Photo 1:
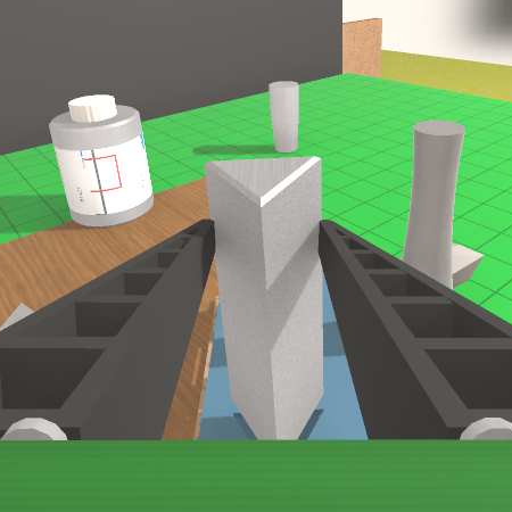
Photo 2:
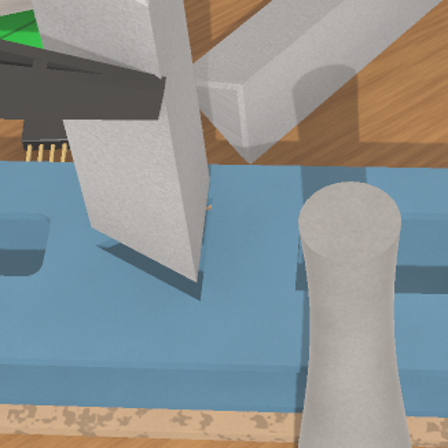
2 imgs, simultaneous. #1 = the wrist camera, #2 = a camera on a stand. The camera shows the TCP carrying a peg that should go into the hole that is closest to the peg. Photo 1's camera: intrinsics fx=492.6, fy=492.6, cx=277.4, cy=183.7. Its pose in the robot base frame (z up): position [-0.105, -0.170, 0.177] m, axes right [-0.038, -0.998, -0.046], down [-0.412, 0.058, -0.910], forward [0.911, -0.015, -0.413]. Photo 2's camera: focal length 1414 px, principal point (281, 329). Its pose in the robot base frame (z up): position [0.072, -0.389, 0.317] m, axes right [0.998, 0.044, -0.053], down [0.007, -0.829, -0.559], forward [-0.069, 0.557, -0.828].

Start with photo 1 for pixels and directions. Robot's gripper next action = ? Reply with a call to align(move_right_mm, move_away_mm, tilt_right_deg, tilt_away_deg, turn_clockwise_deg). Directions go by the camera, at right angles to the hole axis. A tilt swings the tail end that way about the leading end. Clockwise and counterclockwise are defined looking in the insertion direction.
align(0.0, 0.0, 0, 0, 0)
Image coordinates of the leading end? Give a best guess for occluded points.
(277, 421)
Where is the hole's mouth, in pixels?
(278, 434)
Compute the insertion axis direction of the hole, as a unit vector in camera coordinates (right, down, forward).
[0.05, 0.91, 0.41]
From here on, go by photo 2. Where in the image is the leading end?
(166, 231)
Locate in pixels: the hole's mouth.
(169, 247)
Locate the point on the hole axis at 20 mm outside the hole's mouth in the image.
(159, 198)
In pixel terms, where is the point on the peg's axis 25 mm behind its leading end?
(153, 167)
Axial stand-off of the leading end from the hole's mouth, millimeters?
7 mm
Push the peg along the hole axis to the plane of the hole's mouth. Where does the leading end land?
(169, 246)
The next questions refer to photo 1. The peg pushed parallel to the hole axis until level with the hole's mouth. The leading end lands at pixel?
(278, 434)
